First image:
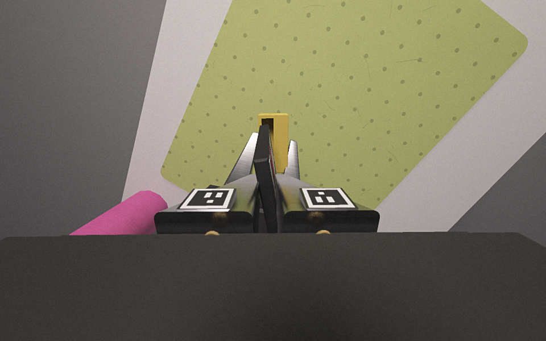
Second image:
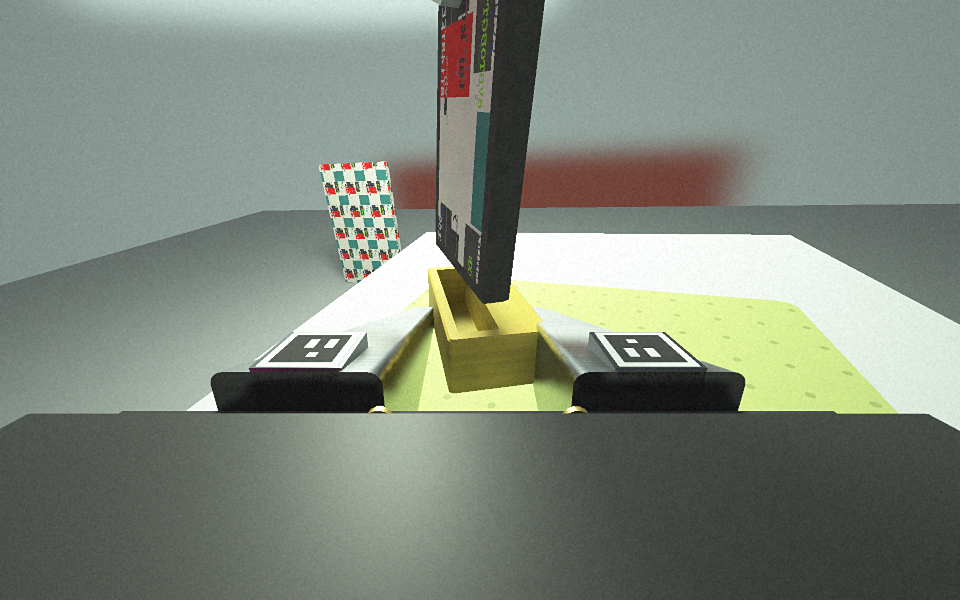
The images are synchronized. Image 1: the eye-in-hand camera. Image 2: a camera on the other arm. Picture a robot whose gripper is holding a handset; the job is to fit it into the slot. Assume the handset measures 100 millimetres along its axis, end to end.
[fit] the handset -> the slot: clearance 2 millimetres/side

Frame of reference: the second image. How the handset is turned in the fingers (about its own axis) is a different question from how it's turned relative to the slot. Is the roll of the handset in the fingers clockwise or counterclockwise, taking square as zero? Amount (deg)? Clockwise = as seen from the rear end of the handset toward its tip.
Counterclockwise, 9°
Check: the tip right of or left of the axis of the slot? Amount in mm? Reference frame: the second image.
Right, 1.3 mm
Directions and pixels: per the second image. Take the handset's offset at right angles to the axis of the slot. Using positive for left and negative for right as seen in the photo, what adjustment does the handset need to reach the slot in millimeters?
+1.3 mm
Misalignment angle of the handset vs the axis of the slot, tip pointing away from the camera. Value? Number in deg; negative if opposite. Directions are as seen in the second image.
3
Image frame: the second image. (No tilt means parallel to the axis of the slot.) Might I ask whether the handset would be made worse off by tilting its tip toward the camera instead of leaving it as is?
No
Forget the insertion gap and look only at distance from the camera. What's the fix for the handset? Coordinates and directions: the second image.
Move it away from the camera.
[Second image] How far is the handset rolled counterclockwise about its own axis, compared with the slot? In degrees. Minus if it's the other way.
8
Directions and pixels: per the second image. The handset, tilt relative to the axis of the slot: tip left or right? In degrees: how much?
Left, 3°
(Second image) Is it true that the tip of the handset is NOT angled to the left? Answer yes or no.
no
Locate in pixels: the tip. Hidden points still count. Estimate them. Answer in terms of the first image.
[268, 149]
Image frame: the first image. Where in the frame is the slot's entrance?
[267, 145]
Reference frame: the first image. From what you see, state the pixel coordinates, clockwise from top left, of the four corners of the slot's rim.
[261, 118], [273, 118], [273, 169], [262, 169]
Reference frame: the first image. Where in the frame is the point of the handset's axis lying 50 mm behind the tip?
[268, 168]
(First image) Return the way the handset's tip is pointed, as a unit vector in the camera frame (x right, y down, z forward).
[-0.01, -0.40, 0.92]
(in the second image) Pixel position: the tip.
[466, 270]
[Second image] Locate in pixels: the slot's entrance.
[462, 294]
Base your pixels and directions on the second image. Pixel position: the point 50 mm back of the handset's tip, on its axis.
[475, 107]
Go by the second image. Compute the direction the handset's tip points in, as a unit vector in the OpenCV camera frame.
[-0.07, 0.88, 0.46]
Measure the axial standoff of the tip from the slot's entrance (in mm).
9.9 mm
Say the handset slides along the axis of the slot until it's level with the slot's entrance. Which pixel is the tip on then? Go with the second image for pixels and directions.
[465, 296]
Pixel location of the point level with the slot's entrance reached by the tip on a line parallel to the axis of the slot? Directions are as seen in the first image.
[268, 147]
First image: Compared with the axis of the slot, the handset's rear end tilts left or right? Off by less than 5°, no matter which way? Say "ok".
ok
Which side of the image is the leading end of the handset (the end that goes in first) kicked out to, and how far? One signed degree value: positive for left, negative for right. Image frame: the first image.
2°
